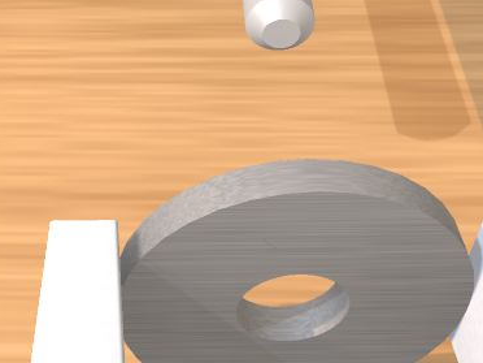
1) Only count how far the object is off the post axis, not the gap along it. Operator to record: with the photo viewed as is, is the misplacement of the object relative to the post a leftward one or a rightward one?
Leftward
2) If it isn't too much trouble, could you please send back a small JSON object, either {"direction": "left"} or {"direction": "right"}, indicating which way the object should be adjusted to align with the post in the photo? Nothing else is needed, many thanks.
{"direction": "right"}
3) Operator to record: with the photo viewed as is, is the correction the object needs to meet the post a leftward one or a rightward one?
Rightward
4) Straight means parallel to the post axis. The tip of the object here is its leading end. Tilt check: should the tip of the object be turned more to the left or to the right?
right
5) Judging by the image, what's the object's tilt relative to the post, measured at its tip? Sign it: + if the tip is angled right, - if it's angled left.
-5°
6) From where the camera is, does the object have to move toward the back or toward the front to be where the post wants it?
front
